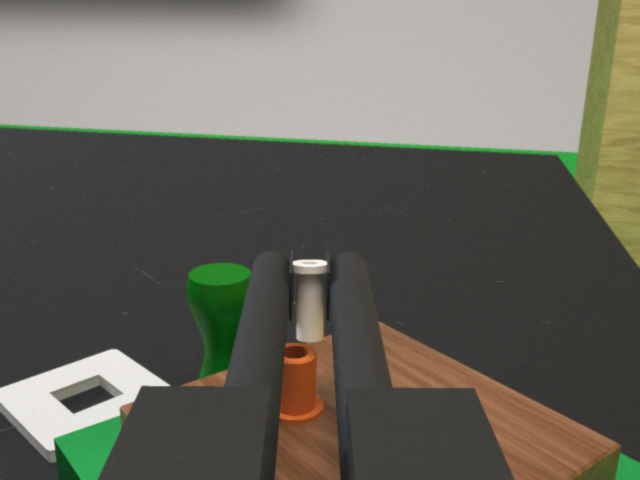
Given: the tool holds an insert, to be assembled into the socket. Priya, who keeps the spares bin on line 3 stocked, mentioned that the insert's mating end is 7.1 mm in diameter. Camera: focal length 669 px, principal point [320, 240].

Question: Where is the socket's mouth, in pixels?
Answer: [294, 352]

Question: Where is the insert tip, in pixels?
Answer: [309, 338]

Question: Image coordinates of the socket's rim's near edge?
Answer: [294, 358]

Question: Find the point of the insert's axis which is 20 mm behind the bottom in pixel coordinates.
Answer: [309, 264]

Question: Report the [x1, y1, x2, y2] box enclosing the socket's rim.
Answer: [281, 345, 308, 358]

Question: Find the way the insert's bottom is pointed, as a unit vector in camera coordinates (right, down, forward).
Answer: [0.00, 0.99, 0.15]

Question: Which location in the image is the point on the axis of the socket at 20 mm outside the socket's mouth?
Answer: [295, 282]

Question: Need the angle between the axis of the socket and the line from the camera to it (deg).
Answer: 62°

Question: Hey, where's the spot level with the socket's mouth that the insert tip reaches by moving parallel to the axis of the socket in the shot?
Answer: [309, 351]

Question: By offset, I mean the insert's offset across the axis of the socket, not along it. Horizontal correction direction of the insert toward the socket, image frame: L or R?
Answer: L

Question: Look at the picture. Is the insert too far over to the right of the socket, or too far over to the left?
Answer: right

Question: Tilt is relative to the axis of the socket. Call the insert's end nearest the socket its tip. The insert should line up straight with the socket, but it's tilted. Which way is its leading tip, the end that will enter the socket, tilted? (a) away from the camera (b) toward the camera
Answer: b

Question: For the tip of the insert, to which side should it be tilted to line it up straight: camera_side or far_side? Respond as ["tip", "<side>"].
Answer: ["tip", "far_side"]

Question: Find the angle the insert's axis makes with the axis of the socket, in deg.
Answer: 10°
